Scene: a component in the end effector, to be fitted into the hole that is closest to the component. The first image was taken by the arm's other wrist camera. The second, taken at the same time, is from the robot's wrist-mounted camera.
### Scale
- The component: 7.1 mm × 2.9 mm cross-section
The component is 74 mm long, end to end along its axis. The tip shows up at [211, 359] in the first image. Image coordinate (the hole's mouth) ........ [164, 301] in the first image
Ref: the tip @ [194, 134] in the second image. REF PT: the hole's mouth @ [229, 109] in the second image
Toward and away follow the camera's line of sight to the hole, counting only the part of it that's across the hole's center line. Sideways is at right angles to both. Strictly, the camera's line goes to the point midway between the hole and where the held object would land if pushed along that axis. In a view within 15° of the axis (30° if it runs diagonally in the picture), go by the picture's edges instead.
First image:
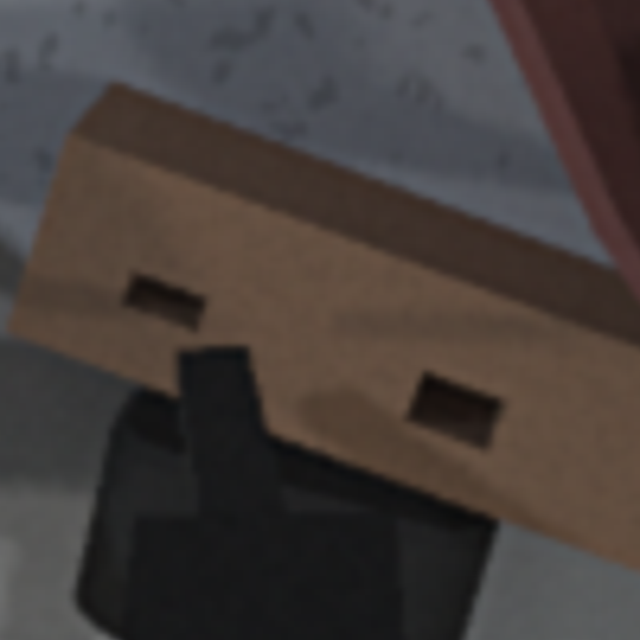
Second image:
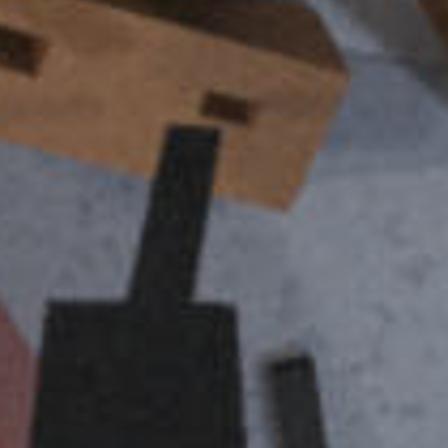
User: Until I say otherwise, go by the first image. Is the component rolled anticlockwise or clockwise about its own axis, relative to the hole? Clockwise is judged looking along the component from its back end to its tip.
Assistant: anticlockwise
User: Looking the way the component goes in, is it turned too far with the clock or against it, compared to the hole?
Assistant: Against it
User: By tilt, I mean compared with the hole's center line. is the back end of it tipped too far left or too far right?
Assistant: right
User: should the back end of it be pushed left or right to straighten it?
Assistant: left
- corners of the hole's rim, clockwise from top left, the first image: [132, 269], [208, 298], [196, 332], [121, 304]
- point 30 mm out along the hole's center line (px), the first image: [95, 415]
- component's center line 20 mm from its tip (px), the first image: [227, 445]
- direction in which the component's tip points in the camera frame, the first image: [-0.08, -0.40, 0.91]
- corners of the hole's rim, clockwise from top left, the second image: [207, 89], [262, 104], [251, 128], [197, 114]
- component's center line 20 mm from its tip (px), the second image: [178, 211]
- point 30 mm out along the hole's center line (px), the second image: [274, 226]
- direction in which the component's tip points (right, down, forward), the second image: [0.13, -0.50, 0.86]
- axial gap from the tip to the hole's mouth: 10 mm
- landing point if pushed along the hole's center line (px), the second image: [181, 98]
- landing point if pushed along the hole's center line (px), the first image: [230, 323]
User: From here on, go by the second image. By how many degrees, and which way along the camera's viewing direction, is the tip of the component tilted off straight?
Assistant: 6° away from the camera
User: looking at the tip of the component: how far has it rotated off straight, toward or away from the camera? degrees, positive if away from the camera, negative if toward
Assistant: +6°
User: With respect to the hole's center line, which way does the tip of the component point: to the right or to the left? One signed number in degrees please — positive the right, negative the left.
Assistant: 14
